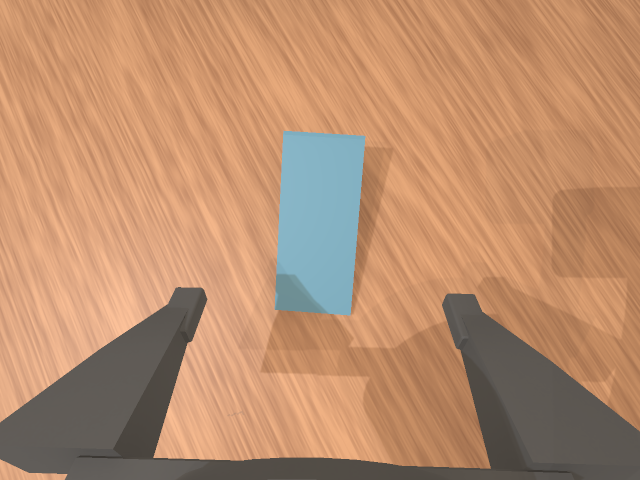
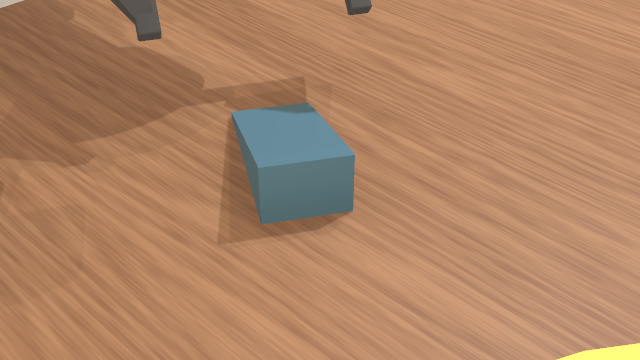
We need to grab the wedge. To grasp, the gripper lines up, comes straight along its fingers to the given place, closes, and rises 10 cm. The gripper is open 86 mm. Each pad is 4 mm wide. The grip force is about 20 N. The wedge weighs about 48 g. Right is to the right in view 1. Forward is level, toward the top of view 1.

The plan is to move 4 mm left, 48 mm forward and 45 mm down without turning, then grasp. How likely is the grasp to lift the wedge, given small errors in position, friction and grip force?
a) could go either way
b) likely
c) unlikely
b

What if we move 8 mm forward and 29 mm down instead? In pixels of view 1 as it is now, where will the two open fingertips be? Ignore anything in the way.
(230, 276) and (418, 280)

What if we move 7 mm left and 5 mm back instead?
(185, 307) and (423, 313)
